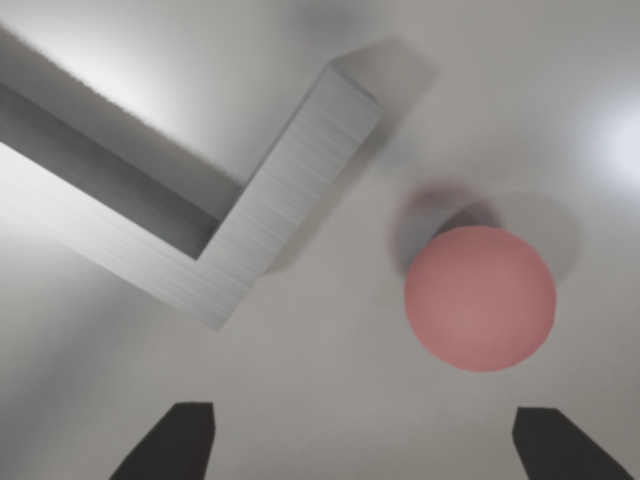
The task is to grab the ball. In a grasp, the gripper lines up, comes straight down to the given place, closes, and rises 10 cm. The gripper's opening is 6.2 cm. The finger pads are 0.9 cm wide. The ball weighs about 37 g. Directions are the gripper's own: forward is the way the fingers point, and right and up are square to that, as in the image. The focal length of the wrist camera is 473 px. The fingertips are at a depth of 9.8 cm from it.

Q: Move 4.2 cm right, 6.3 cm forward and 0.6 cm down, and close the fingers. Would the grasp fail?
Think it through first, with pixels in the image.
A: Open fingertips: (382, 289) and (569, 291)
Their height above the table: 2.7 cm
Way in: clear.
The fingers overlap it by 2.2 cm from their tips.
Width at the pads: 4.8 cm
Once gripped, the pads press on it about 10° from head-on.
Weight: about 37 g
Center of mass: (476, 297), 0.4 cm horizontally from the middle of where it's gripped
The pads can hold that.
Answer: No

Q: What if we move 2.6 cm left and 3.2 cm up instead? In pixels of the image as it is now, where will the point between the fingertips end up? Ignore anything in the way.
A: (230, 281)

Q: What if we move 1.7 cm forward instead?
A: (359, 365)

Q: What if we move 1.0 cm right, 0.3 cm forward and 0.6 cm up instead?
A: (411, 385)

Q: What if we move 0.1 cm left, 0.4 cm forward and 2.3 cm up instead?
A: (362, 313)

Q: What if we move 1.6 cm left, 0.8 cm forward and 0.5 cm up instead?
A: (291, 371)

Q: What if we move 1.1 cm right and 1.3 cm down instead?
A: (412, 462)
